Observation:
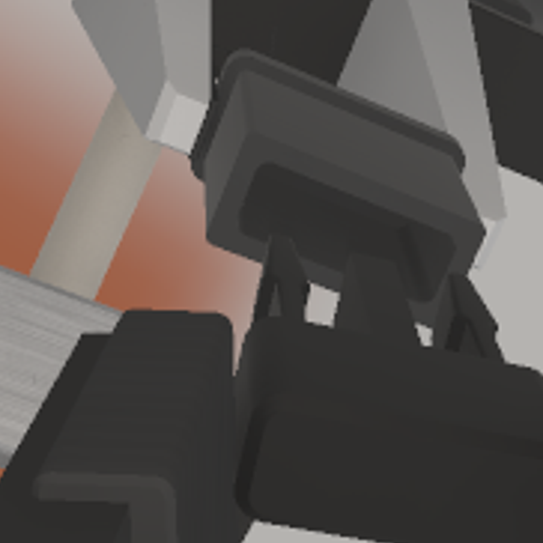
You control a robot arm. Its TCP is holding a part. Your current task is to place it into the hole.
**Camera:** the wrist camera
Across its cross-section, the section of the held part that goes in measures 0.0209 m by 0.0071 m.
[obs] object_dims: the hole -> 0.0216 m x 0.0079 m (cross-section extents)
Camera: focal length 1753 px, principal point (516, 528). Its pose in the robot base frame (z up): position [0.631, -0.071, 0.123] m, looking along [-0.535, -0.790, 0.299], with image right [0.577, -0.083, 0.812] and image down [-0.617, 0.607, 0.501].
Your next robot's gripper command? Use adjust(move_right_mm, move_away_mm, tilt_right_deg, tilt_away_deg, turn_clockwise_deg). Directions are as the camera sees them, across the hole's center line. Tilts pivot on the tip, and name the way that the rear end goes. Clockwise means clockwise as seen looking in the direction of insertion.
adjust(-0.1, -0.1, 0, 0, 9)
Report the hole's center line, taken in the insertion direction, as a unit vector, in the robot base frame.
[-0.28, -0.96, -0.10]
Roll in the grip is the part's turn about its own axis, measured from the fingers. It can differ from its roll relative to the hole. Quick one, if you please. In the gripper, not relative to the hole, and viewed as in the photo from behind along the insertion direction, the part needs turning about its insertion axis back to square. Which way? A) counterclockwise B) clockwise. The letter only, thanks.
A
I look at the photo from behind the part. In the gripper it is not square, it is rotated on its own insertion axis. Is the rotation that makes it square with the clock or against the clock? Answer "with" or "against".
against
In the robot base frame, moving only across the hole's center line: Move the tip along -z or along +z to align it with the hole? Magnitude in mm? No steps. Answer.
0 mm
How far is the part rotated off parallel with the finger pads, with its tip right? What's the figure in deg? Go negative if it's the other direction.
-8.3
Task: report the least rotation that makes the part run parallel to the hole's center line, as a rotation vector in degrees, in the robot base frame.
[0, 0, 1]
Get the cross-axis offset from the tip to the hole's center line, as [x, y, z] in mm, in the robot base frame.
[0.0, 0.0, -0.1]
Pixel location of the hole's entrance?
(347, 234)
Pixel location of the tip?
(362, 290)
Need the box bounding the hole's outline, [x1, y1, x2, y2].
[231, 158, 461, 307]
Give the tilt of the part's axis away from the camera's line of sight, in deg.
19.7
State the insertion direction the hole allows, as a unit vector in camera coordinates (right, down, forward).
[-0.16, -0.46, 0.88]
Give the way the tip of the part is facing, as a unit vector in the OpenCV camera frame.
[-0.17, -0.45, 0.88]
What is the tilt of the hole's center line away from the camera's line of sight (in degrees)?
18.3
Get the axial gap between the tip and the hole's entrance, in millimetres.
16
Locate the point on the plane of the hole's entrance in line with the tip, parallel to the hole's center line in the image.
(348, 235)
